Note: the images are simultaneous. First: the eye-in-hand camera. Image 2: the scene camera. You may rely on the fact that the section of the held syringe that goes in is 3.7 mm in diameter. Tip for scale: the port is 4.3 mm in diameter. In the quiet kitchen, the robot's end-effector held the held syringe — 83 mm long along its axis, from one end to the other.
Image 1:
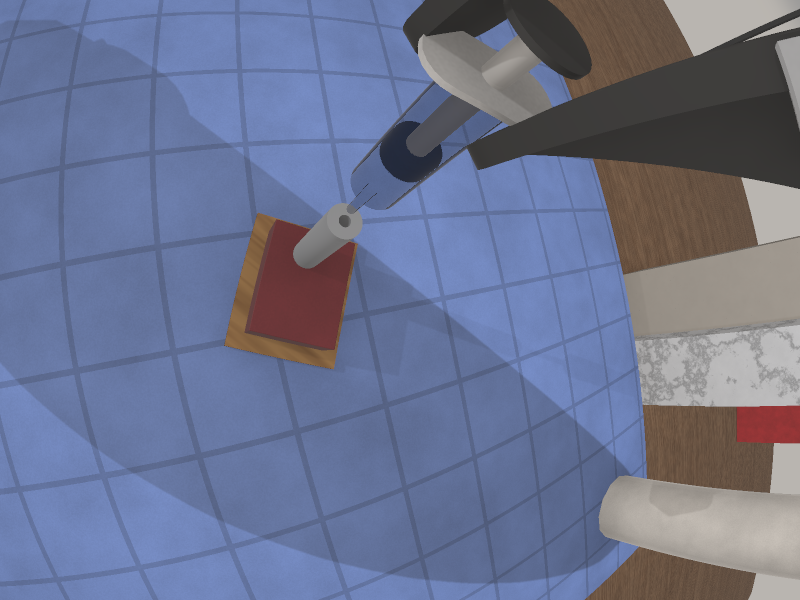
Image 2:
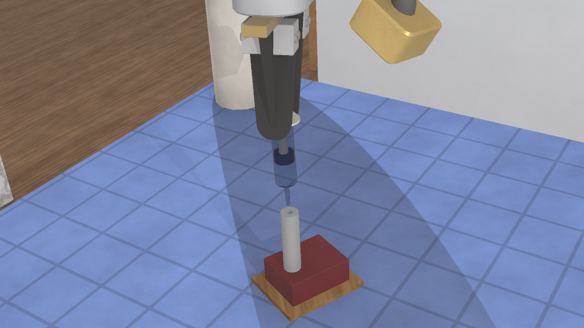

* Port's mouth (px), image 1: (344, 221)
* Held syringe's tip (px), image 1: (351, 209)
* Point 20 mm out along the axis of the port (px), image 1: (369, 199)
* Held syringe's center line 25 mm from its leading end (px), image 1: (386, 175)
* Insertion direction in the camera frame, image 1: [-0.46, 0.13, 0.88]
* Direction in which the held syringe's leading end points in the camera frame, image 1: [-0.46, 0.16, 0.87]
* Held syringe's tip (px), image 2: (288, 204)
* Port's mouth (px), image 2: (289, 212)
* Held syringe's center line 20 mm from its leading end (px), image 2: (286, 179)
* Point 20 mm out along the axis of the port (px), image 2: (288, 187)
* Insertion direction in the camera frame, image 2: [0.04, 0.85, 0.52]
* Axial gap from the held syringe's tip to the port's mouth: 7.4 mm
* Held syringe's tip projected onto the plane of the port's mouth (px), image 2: (288, 213)
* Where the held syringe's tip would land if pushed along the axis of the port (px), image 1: (342, 216)

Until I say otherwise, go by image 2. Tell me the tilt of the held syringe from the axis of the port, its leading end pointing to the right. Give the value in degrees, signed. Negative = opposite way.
1

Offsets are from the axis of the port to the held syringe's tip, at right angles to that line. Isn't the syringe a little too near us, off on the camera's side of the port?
Yes

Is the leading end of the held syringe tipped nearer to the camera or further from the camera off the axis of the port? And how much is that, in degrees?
Further, 2°

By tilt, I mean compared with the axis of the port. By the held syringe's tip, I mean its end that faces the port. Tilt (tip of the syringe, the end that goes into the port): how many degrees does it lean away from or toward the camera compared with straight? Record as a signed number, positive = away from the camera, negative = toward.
2°

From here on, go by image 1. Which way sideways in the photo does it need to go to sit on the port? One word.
right
